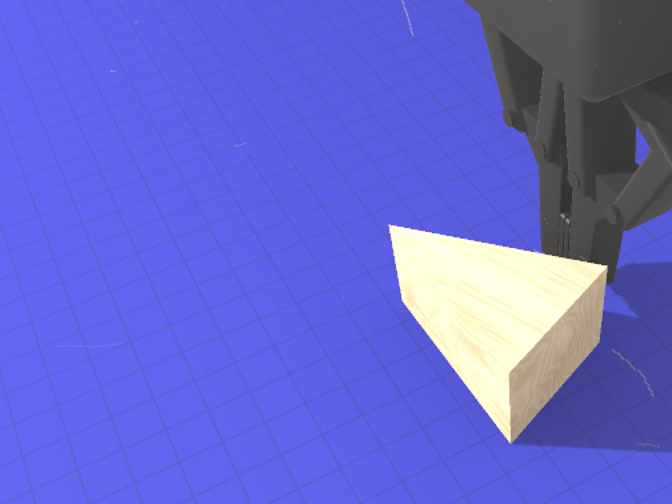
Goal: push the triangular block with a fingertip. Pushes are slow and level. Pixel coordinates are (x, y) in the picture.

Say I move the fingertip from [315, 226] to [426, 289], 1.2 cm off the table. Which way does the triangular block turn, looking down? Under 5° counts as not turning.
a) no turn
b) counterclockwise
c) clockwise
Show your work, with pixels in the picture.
In the picture, it goes mostly right.
The center of mass is at [500, 323]. Projected to the push's height, it's at [501, 332].
The push's line passes through the center of mass.
Pushing right, through the center of mass, slides it with almost no turn.
Answer: a
